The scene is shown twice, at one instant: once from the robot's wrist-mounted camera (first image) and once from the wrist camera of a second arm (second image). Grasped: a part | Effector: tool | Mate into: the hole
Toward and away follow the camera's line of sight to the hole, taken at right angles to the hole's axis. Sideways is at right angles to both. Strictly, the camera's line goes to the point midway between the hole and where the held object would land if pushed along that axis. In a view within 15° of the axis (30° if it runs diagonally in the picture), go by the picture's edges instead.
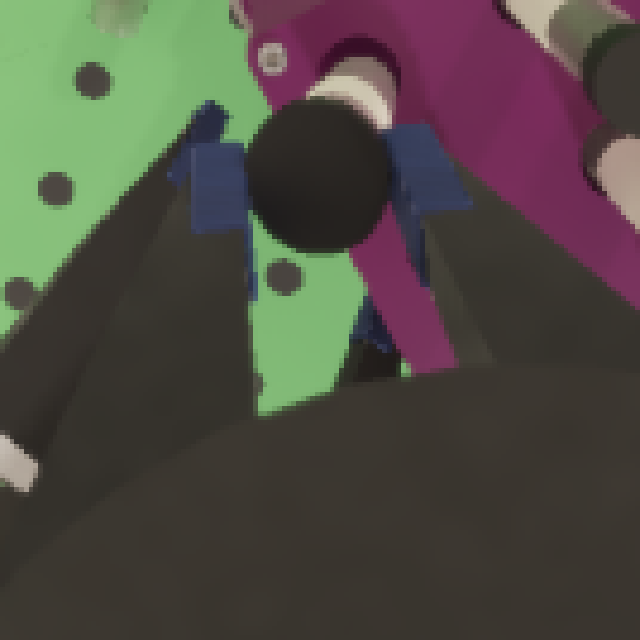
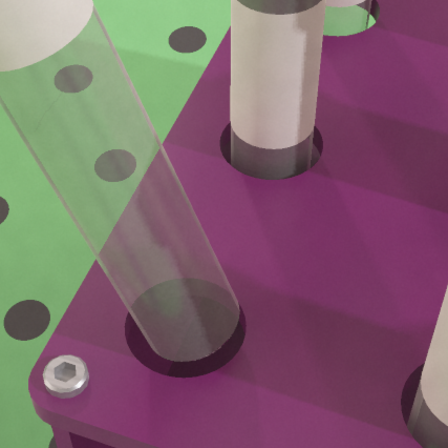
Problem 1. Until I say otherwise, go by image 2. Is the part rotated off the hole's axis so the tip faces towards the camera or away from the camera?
towards

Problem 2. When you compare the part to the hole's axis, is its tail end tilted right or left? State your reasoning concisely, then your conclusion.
Tip at [195, 324]
50 mm back along its center line: [44, 51]
If it were straight, that would be at [182, 46]
The difference has a component of 140.5 px left
At about 9.34 px/mm, that's 140.5 / 9.34 = 15.0 mm
Its tail end leans asin(15.0 / 50) = 17° that way, so its tip points right
Answer: left

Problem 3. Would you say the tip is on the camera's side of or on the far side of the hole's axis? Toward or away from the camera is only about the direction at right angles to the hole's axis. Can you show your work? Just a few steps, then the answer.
Image 2: tip at [195, 324], hole at [185, 325]
Image 1: tip at [361, 90], hole at [359, 77]
Let g be the gap along the axis, d the offset away from image 2's camera, and s the offset to the right in image 2
s ≈ 1.4 mm
In image 2 it looks 0.1 mm out along the axis: 0.58 g + 0.81 d - 0.01 s = 0.1
In image 1 it looks 2.6 mm out along the axis: 0.35 g - 0.45 d + 0.82 s = 2.6
Solving: g = 2.3 mm, d = -1.5 mm
Answer: camera's side

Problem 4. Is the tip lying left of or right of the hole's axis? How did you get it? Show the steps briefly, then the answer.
Tip at [195, 324], hole at [185, 325]
Gap along the axis ≈ 2.1 mm
Pushed straight in, it lands at [195, 333]
Its miss has a component of 9.7 px right
Scale that way ≈ 6.73 px/mm
Offset = 9.7 / 6.73 = 1.4 mm
Answer: right
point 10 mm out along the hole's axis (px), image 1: [366, 94]
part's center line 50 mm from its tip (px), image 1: [346, 119]
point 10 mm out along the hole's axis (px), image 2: [182, 284]
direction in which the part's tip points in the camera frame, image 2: [0.33, 0.65, 0.68]
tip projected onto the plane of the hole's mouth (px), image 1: [360, 87]

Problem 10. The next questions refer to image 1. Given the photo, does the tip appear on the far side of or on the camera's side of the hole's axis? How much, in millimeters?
far side, 2.0 mm

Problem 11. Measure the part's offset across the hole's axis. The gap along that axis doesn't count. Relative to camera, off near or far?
Far

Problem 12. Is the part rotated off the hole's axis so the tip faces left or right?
right

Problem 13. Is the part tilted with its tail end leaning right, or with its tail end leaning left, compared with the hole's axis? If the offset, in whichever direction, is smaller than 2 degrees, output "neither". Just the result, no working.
left
